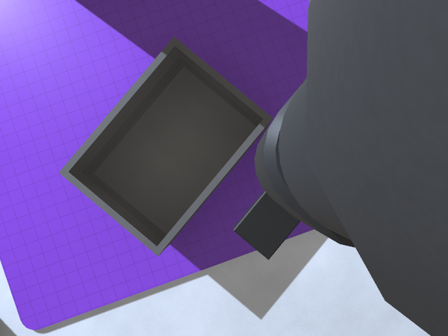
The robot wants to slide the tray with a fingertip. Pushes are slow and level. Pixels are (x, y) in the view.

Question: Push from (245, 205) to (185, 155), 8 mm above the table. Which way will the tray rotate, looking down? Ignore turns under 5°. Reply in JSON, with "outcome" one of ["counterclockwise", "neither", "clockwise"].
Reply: {"outcome": "neither"}
